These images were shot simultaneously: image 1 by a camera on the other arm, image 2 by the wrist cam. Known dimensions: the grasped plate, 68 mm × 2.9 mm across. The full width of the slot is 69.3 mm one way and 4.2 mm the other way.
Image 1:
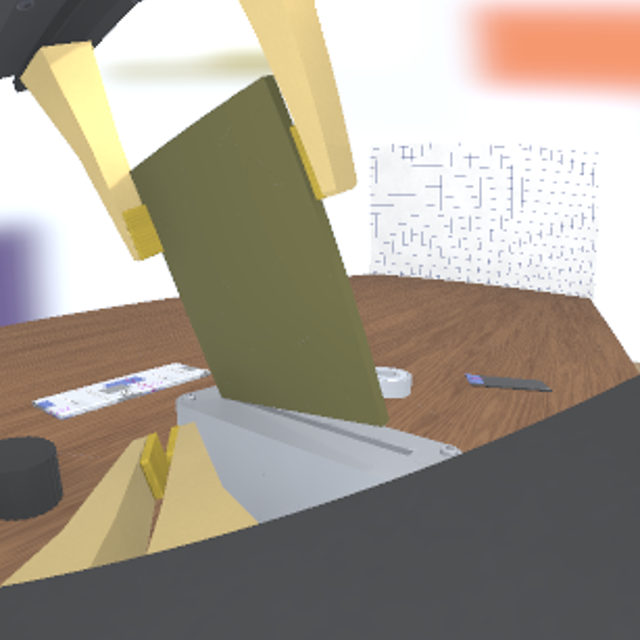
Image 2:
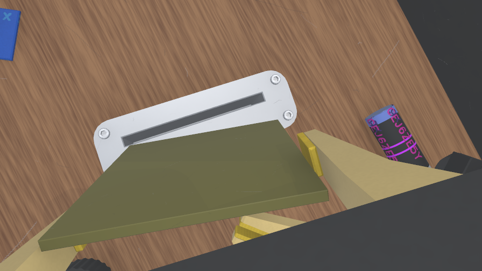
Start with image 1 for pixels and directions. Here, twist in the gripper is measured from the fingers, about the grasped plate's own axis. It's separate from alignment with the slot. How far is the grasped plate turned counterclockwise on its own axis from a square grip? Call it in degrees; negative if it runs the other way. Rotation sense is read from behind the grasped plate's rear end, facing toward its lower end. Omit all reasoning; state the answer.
-8

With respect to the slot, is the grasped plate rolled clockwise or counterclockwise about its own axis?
Clockwise

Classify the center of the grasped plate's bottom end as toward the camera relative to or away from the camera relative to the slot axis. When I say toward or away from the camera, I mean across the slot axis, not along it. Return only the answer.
Toward

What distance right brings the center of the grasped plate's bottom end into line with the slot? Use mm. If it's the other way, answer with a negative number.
+5.1

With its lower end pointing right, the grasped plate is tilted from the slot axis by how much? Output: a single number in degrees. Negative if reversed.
+20

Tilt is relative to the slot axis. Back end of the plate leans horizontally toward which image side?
Left

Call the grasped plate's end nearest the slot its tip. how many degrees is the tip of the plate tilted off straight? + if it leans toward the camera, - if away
-6°

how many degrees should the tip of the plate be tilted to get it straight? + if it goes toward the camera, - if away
+6°
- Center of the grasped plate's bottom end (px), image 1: (291, 408)
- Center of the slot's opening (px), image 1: (308, 420)
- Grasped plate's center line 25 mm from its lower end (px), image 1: (261, 326)
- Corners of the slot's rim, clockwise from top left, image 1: (224, 397), (233, 394), (414, 449), (407, 454)
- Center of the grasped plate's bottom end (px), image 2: (204, 135)
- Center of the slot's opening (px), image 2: (195, 118)
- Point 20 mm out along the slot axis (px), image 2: (196, 111)
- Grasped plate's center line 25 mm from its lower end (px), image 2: (200, 151)
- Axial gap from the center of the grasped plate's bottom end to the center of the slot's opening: 6.5 mm
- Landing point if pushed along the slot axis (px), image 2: (203, 136)
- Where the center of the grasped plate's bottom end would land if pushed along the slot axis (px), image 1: (290, 429)

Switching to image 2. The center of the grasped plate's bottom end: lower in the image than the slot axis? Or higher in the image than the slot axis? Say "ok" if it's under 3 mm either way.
Lower

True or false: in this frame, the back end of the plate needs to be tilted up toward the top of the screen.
True
